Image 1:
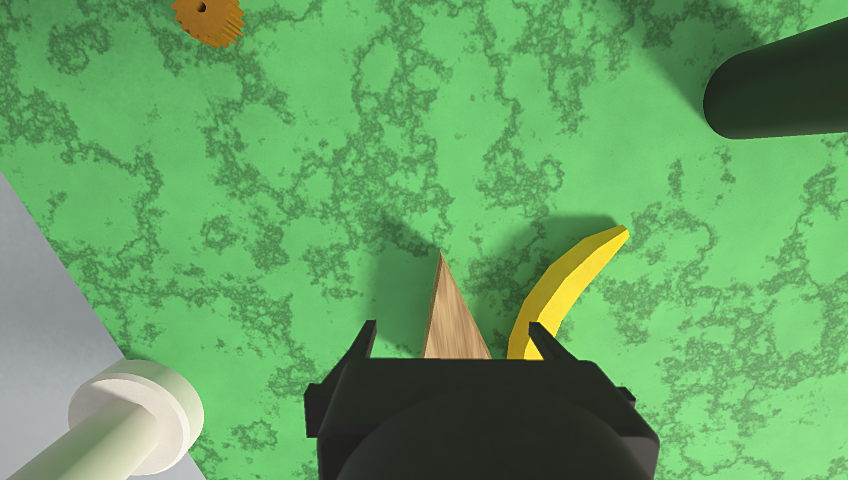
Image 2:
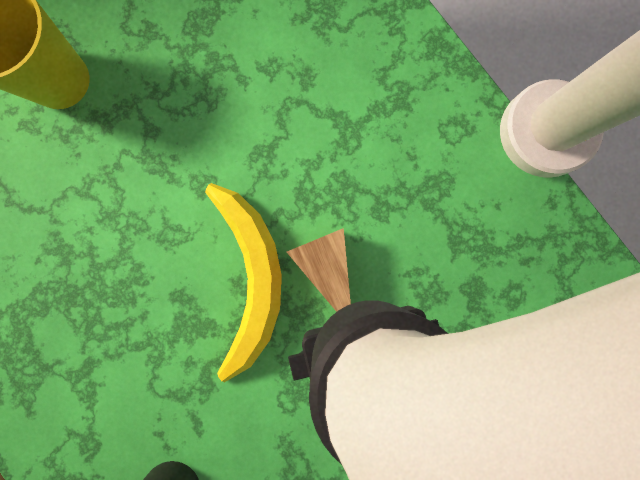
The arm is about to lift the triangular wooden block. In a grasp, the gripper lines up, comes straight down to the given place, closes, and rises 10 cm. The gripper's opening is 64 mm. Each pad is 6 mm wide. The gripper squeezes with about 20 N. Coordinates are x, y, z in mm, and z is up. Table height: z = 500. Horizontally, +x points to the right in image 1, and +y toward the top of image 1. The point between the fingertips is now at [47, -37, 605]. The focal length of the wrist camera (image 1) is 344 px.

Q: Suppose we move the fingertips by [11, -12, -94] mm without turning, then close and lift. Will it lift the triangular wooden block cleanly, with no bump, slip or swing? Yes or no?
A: Yes
